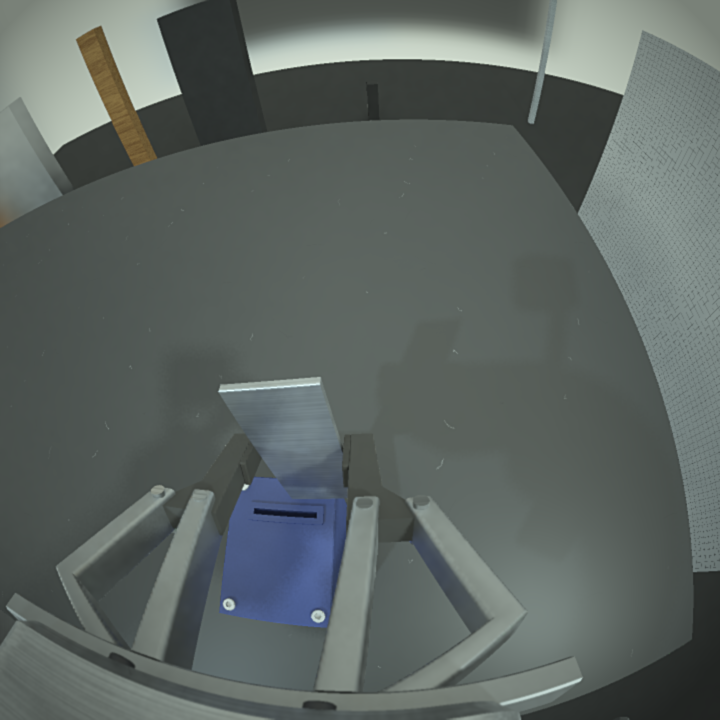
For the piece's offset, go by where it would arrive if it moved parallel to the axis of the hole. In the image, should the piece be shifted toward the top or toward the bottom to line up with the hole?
Toward the bottom
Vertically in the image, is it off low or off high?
High
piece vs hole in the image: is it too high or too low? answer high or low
high
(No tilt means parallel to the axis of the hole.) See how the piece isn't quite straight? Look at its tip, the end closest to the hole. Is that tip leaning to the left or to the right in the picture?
Right
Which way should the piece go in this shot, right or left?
It should go left.
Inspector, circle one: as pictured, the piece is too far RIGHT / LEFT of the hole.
Right
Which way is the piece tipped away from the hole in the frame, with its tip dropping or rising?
dropping
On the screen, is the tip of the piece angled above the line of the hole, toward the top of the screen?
No
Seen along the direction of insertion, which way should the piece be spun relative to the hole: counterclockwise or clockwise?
It should be spun clockwise.
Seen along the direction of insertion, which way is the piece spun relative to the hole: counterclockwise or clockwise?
It's spun counterclockwise.
